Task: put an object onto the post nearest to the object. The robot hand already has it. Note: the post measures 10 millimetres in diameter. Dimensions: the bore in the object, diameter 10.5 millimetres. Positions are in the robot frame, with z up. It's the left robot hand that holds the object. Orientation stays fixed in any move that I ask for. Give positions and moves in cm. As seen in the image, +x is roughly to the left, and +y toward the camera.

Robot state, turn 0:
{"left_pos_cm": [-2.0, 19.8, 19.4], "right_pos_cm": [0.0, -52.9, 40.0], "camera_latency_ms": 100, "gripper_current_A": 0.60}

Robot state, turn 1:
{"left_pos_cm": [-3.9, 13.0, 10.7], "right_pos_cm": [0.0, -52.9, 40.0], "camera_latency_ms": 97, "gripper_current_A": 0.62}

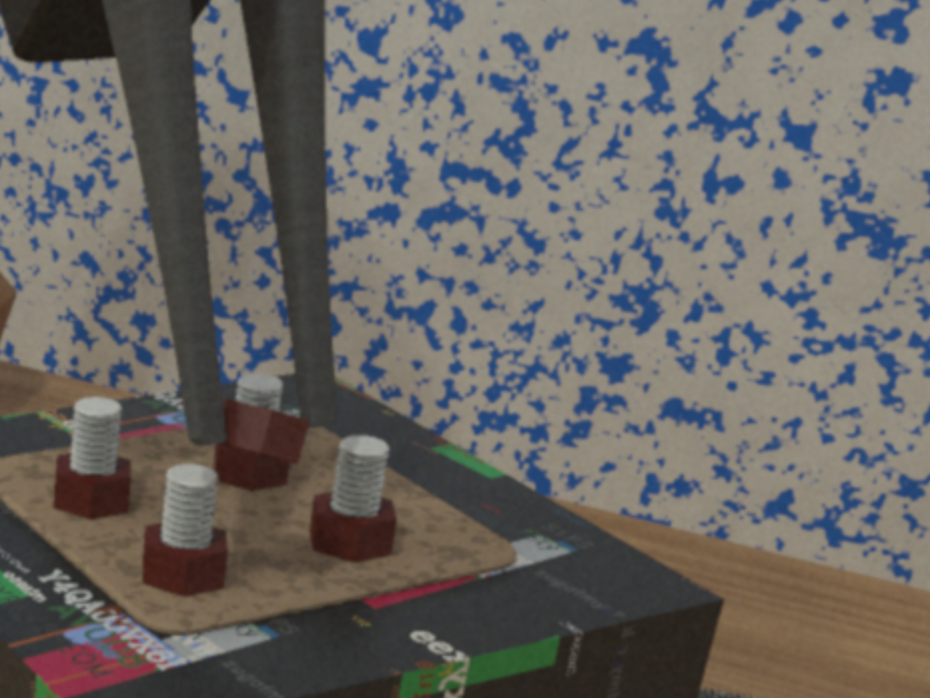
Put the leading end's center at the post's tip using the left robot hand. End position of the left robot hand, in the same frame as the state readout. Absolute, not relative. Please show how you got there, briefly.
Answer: Now at [-3.9, 13.0, 10.7]
Move by [1.1, 0.0, -0.5]
x: -3.9 + 1.1 = -2.8
y: 13.0 + 0.0 = 13.0
z: 10.7 - 0.5 = 10.2
Final answer: [-2.8, 13.0, 10.2]
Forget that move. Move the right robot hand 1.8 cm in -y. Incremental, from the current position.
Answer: [0.0, -1.8, 0.0]
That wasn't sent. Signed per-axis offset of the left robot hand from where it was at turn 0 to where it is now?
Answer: [-1.9, -6.8, -8.7]
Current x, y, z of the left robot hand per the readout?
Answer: [-3.9, 13.0, 10.7]
